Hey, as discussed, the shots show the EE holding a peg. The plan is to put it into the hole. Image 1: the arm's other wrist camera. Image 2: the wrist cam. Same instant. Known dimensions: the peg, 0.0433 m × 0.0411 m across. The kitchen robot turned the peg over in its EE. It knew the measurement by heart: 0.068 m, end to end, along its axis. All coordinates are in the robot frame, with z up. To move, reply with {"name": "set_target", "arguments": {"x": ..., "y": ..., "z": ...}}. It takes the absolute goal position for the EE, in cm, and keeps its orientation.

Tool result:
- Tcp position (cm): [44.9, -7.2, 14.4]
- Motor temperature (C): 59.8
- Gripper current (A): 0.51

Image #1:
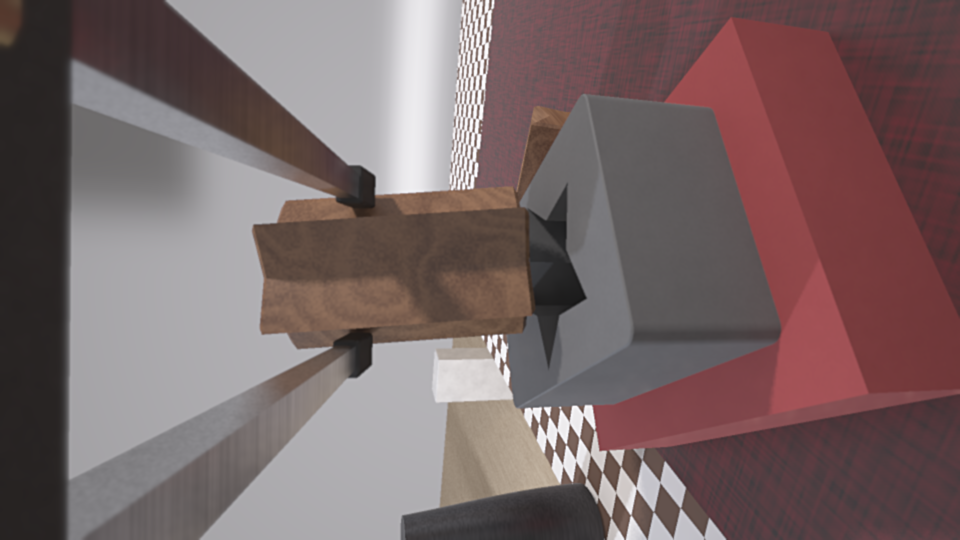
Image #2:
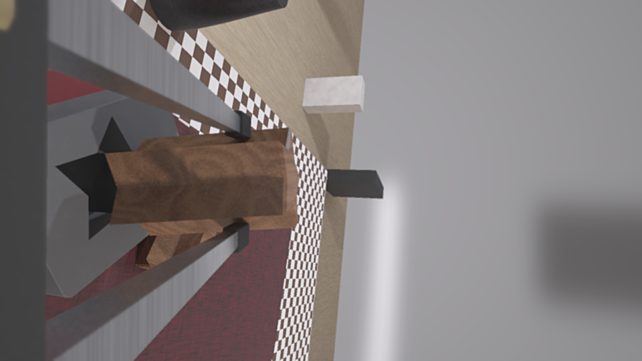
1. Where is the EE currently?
[44.9, -7.2, 14.4]
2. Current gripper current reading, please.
0.51 A
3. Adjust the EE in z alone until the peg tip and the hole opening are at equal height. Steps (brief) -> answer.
Now at [44.9, -7.2, 14.4]
Move by [0.0, 0.0, -0.5]
x: 44.9 + 0.0 = 44.9
y: -7.2 + 0.0 = -7.2
z: 14.4 - 0.5 = 13.9
Final answer: {"name": "set_target", "arguments": {"x": 44.9, "y": -7.2, "z": 13.9}}
